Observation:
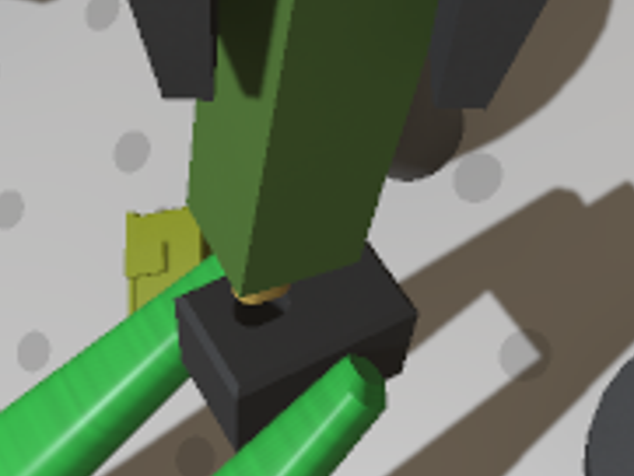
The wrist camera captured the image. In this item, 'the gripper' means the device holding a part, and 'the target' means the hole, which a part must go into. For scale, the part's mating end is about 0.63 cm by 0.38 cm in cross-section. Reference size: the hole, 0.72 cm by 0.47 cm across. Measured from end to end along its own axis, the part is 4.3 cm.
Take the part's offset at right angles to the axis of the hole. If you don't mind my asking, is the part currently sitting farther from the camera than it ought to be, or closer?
closer
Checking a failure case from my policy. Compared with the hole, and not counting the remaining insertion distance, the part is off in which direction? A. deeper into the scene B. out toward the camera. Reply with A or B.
B
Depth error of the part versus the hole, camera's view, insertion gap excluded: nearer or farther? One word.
nearer
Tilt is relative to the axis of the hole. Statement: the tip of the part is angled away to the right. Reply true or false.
false
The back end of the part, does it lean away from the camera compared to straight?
Yes
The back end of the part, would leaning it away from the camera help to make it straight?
No
